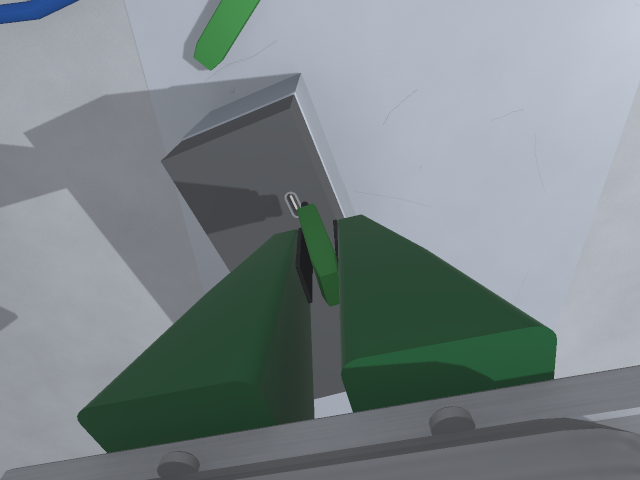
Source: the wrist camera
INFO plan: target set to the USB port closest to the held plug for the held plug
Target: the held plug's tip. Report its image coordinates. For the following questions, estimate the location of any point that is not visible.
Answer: [307, 213]
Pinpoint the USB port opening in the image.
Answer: [294, 205]
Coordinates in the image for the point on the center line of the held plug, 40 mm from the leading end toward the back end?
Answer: [331, 282]
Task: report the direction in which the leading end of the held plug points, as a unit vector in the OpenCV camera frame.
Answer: [-0.16, -0.45, 0.88]
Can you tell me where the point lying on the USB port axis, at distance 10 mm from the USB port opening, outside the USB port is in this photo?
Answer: [292, 219]
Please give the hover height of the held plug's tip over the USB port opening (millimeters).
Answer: 8 mm
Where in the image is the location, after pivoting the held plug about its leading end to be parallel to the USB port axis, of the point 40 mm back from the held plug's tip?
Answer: [301, 294]
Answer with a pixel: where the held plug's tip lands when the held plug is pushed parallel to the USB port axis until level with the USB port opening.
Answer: [308, 202]
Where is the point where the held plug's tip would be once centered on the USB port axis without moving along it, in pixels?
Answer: [292, 216]
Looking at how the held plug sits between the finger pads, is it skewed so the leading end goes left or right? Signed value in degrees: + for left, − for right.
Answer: 10
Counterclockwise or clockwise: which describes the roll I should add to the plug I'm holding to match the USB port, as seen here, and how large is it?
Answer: Counterclockwise, 7°.
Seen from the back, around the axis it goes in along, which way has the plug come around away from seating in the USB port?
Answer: Clockwise
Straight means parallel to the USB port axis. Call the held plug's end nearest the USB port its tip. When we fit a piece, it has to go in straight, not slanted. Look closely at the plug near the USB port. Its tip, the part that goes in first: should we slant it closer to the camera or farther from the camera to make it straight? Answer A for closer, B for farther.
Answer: A
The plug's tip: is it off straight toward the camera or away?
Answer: Away, by 5°.
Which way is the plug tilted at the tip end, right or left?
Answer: Left
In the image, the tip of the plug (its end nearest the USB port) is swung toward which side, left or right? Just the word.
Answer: left
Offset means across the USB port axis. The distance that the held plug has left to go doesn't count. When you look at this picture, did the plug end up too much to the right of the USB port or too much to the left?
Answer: right
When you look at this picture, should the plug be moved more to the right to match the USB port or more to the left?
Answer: left
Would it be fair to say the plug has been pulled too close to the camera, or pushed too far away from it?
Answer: pulled
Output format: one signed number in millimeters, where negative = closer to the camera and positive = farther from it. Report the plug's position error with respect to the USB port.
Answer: -2
